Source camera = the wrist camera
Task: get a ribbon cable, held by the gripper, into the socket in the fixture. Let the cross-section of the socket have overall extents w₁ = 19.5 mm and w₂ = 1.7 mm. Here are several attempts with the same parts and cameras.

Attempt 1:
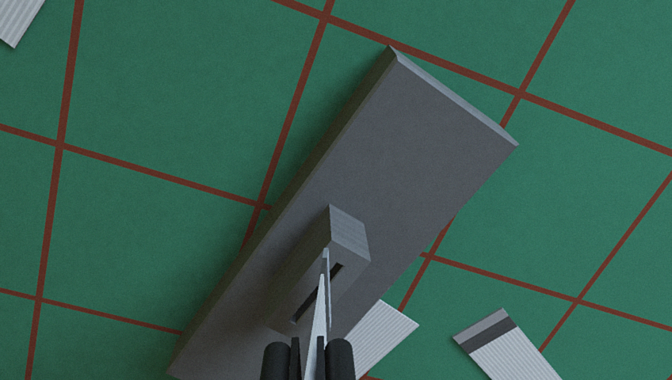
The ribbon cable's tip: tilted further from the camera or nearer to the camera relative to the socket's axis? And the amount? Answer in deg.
4° further

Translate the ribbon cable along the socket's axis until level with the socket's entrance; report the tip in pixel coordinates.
(327, 275)

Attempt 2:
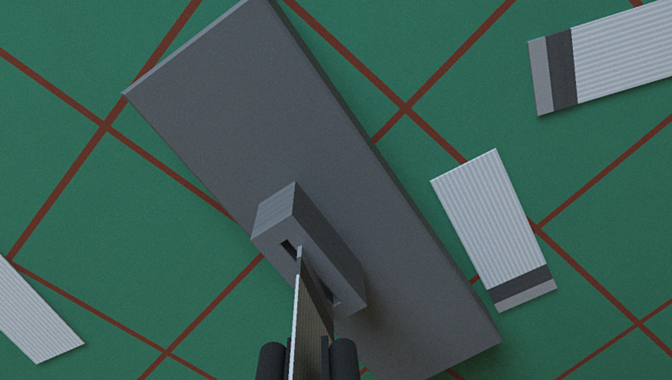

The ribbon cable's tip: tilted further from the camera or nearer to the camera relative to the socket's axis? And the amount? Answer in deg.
0°

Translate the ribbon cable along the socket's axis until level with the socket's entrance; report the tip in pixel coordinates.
(316, 280)

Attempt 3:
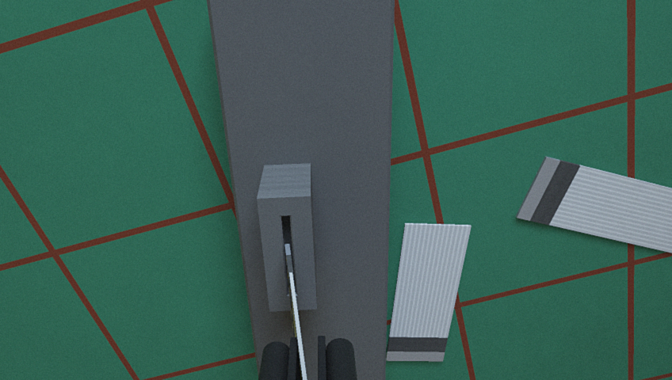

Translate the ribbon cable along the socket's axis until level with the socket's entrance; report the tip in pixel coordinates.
(290, 280)

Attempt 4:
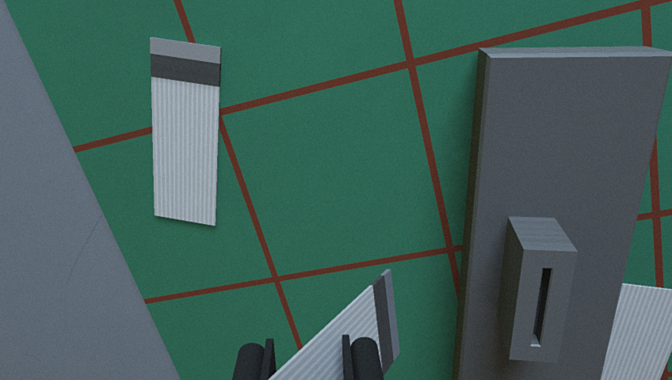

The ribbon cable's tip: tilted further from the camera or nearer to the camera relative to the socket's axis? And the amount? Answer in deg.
15° further

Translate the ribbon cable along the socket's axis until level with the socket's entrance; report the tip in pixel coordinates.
(393, 297)

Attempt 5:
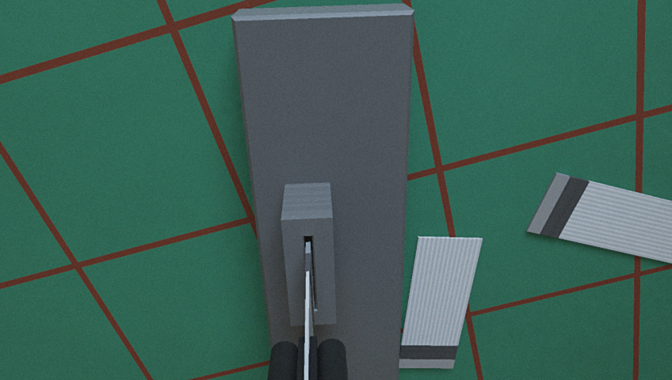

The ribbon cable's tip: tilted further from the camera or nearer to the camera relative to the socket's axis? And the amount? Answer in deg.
0°

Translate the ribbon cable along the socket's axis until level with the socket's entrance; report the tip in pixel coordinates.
(310, 275)

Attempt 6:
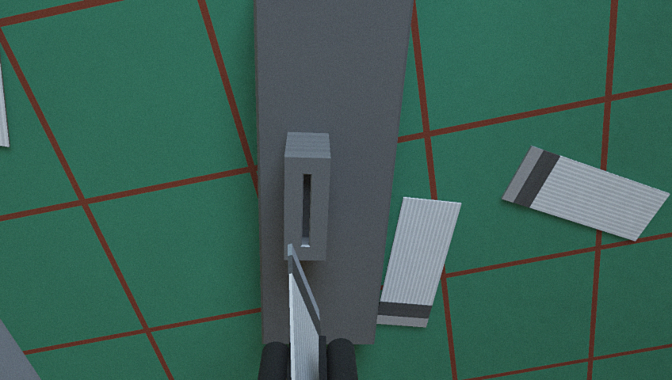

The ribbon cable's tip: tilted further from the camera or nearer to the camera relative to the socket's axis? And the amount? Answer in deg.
0°

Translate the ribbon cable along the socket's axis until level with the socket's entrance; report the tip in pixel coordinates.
(304, 234)
